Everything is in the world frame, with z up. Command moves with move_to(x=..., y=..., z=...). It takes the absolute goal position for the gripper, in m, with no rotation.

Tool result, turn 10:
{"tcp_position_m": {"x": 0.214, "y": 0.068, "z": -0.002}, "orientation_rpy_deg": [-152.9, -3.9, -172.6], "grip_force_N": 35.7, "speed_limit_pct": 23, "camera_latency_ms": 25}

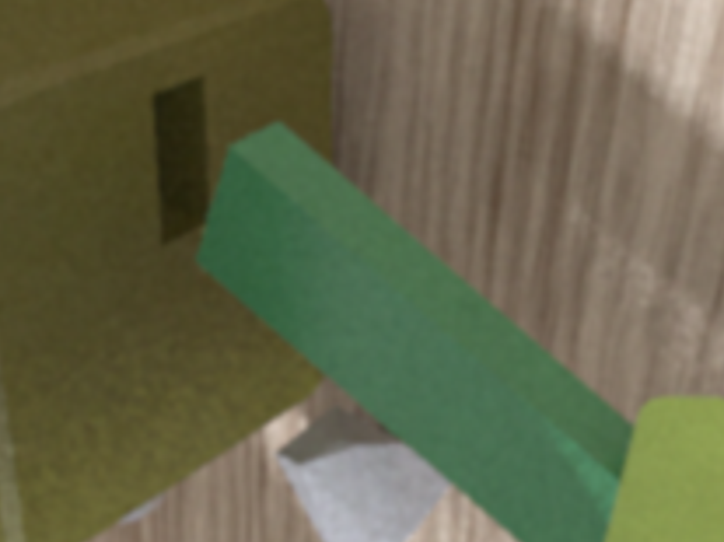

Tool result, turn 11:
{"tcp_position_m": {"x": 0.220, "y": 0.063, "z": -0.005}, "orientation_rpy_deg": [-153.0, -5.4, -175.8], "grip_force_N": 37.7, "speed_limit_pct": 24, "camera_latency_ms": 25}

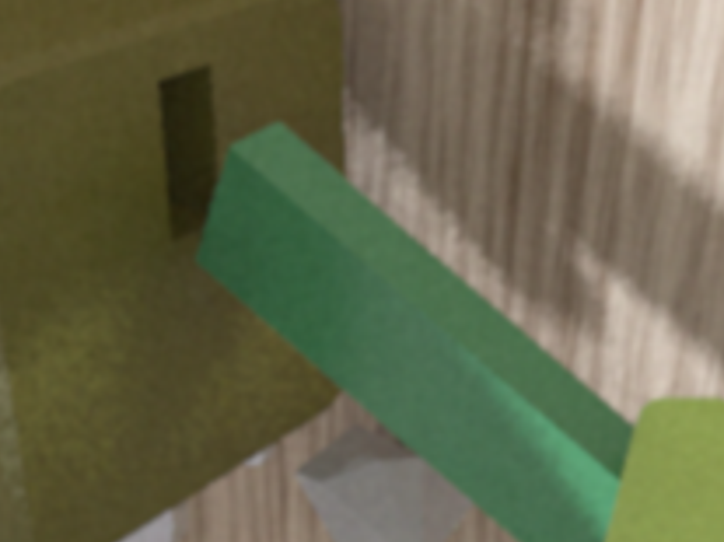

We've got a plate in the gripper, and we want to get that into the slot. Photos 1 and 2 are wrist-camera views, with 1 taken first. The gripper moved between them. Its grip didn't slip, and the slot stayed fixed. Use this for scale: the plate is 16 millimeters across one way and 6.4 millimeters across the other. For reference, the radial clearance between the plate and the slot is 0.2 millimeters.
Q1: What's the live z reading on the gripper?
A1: -0.005 m
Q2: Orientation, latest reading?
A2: [-153.0, -5.4, -175.8]
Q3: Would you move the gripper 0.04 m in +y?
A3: move_to(x=0.220, y=0.103, z=-0.005)
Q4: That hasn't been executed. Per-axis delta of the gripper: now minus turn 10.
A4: {"x": 0.006, "y": -0.005, "z": -0.003}
